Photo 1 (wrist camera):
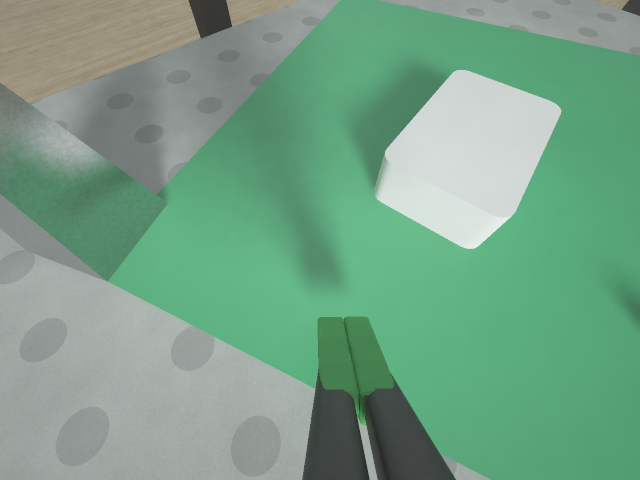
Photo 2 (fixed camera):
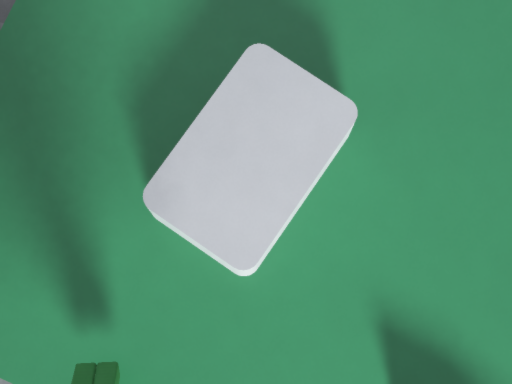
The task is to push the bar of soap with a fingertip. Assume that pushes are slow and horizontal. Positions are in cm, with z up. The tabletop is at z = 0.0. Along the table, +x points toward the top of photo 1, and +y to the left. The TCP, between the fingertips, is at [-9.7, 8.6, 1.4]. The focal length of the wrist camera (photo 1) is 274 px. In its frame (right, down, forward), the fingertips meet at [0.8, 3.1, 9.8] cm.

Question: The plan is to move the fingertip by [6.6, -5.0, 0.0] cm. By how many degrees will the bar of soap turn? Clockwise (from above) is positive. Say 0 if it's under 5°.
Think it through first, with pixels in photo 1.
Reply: The push goes from [342, 327] to [441, 185].
In photo 1, it goes mostly up.
The center of mass is at [465, 151].
The push's line passes through the center of mass.
Pushing up, through the center of mass, slides it with almost no turn.
Answer: 0

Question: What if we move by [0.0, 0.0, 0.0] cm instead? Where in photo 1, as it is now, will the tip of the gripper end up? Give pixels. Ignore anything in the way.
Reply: [343, 327]
